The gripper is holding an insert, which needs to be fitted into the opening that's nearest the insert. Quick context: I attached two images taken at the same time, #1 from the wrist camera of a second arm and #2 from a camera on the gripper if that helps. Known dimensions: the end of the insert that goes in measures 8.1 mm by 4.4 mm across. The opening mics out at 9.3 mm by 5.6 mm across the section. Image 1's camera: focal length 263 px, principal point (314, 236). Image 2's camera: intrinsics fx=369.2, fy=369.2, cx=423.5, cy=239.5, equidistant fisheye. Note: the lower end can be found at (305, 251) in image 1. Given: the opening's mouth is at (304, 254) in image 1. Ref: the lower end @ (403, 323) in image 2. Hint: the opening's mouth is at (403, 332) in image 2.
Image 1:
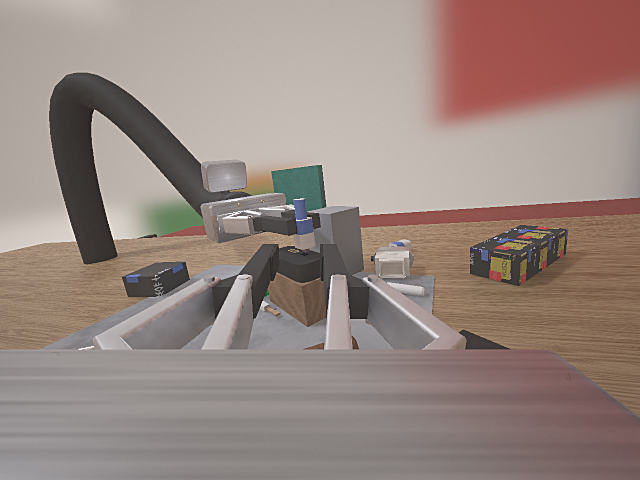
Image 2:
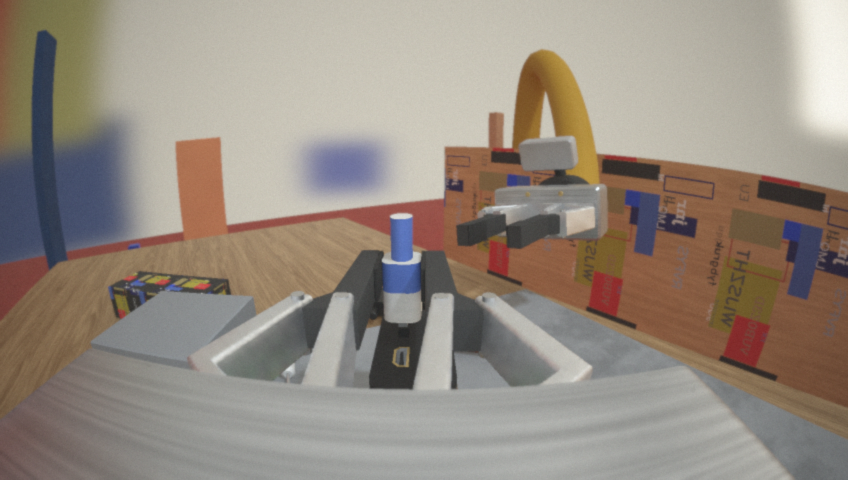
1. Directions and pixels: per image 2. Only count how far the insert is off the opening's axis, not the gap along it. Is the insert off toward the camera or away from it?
away

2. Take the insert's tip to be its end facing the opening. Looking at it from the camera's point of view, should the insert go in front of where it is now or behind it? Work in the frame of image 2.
front

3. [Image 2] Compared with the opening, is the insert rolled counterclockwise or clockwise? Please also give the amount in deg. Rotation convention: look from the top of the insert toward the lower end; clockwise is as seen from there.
Can't tell exactly from this view: probably between 17° clockwise and 12° counterclockwise. I'd look again from closer, or from another side.

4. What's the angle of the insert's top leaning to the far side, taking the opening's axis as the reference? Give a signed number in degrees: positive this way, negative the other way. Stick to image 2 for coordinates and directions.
0

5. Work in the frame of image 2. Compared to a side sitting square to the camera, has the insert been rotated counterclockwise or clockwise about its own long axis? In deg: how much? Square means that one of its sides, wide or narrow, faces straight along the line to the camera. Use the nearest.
Unclear from this view: probably between 17° clockwise and 12° counterclockwise. A closer look or another angle would help.

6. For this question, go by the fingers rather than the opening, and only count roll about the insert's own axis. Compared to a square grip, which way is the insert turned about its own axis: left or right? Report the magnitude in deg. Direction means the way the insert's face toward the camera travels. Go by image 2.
Hard to tell from this view: probably between 10° left and 19° right. A closer look or another angle would help.

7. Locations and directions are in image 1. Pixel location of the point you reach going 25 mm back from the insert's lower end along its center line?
(302, 227)

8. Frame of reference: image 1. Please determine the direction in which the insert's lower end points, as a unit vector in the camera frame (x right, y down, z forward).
[0.12, 0.97, 0.23]

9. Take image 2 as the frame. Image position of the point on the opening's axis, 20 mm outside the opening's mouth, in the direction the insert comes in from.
(402, 295)

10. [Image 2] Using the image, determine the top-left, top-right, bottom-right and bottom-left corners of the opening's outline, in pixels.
(398, 328), (409, 328), (408, 337), (397, 337)

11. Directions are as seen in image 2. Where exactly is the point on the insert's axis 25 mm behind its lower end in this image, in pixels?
(402, 276)

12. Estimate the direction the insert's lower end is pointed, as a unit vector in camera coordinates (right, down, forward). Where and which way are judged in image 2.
[0.00, 0.97, 0.25]

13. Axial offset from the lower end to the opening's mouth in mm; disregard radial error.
3.9 mm

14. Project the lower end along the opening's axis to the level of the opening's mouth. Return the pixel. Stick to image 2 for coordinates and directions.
(403, 330)

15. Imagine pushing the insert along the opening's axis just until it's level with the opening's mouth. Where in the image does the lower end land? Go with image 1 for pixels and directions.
(306, 254)

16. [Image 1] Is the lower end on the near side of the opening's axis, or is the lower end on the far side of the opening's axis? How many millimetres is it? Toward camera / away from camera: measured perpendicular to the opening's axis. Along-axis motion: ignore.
2.3 mm to the near side

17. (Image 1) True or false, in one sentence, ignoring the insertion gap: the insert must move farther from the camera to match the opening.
True, it must move farther from the camera.
